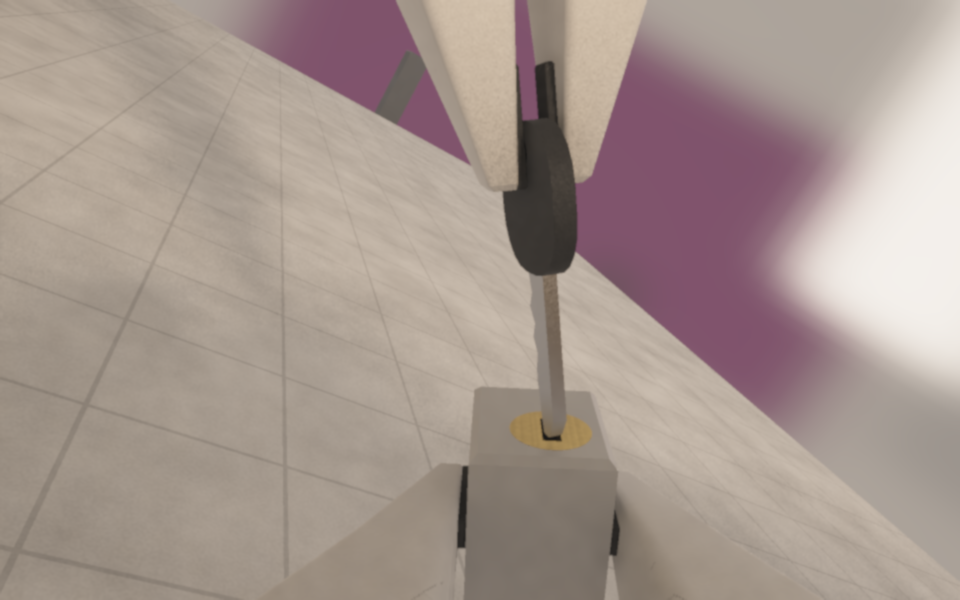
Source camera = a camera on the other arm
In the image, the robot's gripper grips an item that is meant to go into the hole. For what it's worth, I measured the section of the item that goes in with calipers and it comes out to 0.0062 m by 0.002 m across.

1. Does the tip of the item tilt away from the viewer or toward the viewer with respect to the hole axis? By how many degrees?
Toward, 2.9°
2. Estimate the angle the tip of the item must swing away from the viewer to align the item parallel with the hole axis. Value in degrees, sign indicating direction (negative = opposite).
2.9
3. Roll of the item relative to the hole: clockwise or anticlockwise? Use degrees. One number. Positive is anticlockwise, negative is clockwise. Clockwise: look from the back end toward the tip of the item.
17.1
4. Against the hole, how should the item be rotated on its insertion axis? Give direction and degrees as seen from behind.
Clockwise 17.1°
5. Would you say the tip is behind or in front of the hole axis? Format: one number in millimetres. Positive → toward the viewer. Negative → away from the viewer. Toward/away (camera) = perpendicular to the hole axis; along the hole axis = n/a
4
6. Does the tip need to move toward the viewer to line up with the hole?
No
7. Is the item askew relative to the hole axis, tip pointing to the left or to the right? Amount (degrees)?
Right, 7.8°
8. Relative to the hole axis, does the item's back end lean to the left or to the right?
Left
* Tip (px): (553, 433)
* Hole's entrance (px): (550, 429)
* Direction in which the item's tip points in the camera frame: [0.09, 0.97, 0.23]
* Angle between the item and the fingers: 0.0°
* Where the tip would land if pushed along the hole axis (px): (552, 444)
